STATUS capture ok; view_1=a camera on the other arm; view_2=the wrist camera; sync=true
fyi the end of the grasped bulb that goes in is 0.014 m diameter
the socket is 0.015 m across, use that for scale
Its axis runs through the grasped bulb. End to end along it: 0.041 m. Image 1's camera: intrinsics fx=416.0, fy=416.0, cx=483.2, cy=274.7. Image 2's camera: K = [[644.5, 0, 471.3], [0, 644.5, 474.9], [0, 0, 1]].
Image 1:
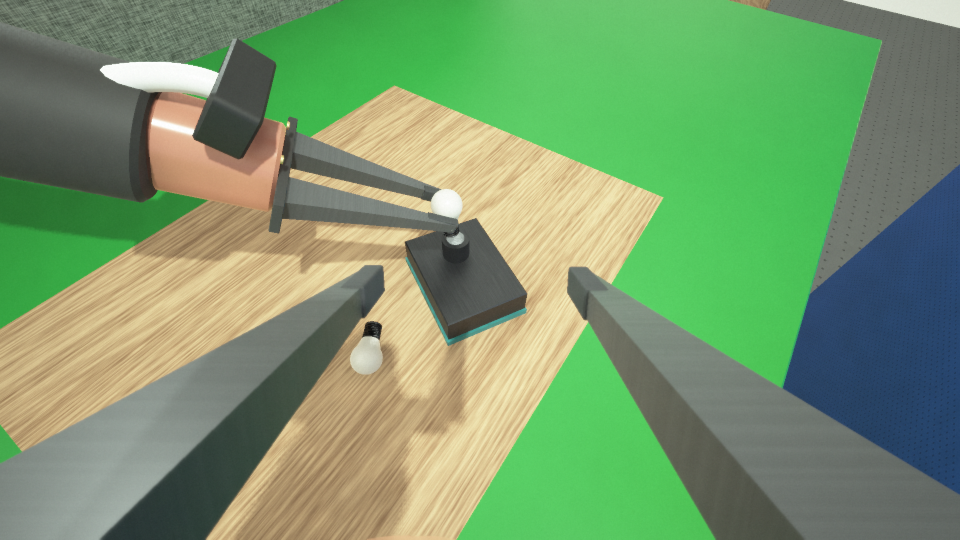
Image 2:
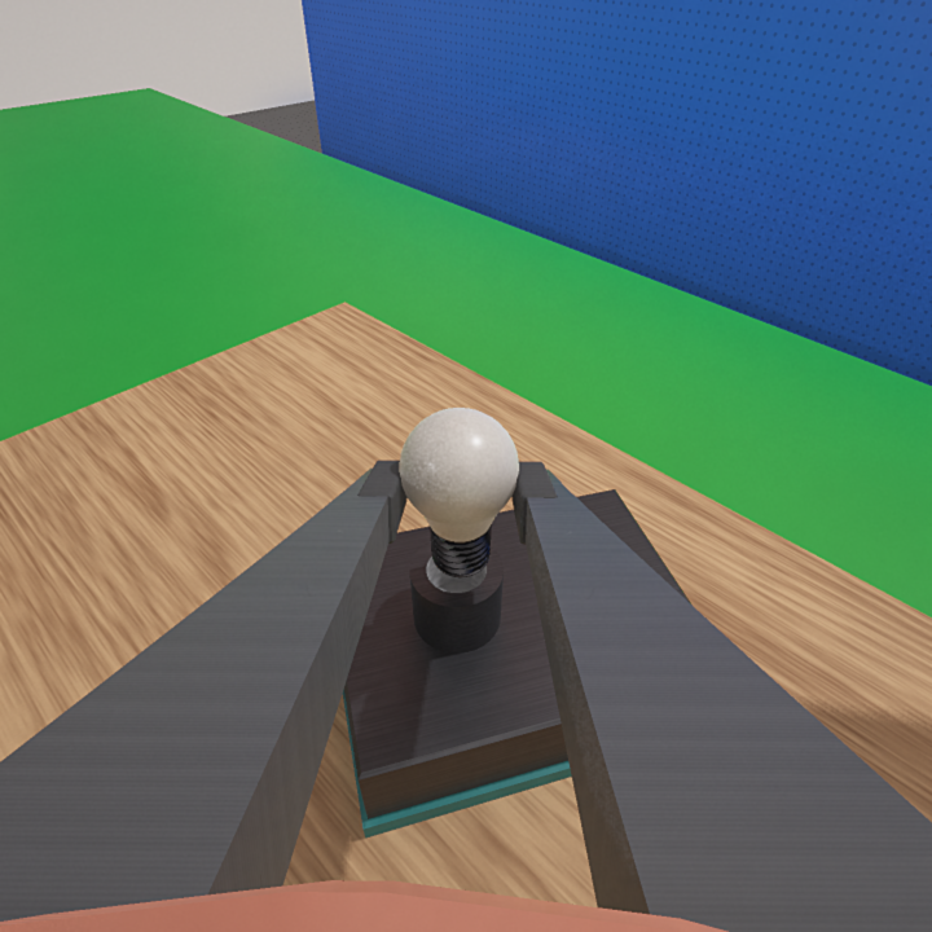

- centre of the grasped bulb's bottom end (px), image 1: (451, 231)
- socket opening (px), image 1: (455, 238)
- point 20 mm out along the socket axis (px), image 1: (455, 220)
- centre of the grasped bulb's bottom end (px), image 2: (461, 554)
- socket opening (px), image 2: (456, 568)
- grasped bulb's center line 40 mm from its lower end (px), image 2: (458, 428)
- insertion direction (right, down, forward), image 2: [-0.01, 0.75, 0.66]
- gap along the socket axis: 9 mm
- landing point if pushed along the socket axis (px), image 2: (461, 580)
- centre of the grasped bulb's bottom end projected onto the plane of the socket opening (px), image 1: (451, 239)
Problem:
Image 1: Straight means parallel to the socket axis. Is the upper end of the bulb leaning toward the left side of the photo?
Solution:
Yes
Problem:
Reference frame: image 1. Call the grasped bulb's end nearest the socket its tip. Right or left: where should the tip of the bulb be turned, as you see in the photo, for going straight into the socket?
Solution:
left
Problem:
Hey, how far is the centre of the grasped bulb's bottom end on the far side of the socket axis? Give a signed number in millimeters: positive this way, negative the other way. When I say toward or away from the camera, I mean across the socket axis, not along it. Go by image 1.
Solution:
-2
